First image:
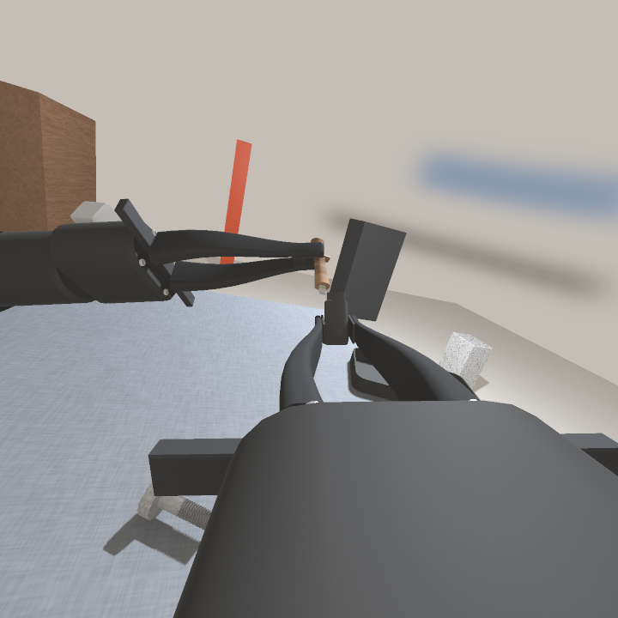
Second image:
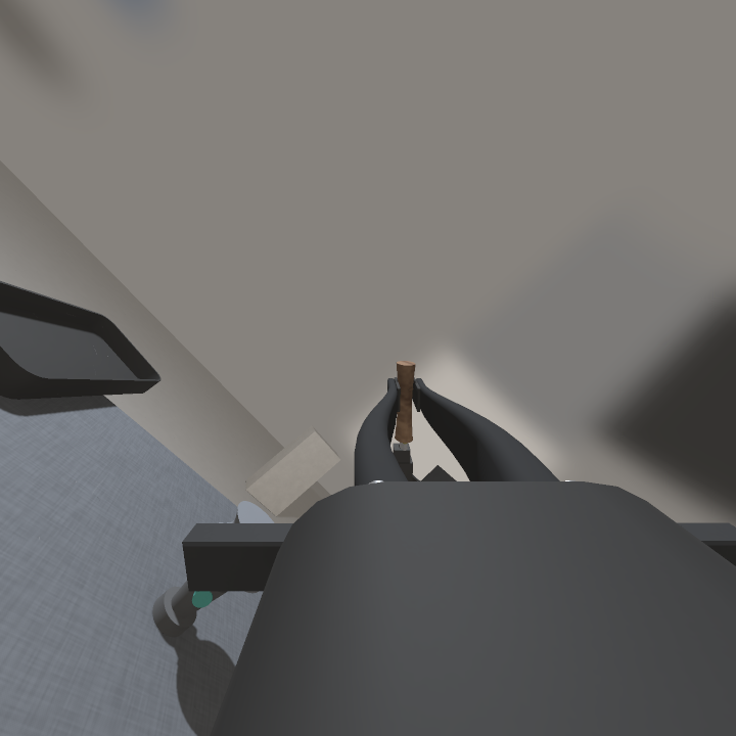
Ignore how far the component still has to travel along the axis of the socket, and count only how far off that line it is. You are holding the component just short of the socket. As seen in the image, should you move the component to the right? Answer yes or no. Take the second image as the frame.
No
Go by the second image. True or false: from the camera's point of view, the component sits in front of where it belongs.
True
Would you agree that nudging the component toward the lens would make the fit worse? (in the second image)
Yes
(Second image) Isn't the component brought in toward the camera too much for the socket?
Yes
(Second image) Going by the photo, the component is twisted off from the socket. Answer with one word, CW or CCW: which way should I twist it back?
CW
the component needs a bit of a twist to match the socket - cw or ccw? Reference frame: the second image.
cw
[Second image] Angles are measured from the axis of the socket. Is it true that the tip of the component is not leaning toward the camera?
Yes
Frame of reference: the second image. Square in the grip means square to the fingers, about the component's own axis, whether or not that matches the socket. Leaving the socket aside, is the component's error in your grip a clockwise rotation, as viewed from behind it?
No
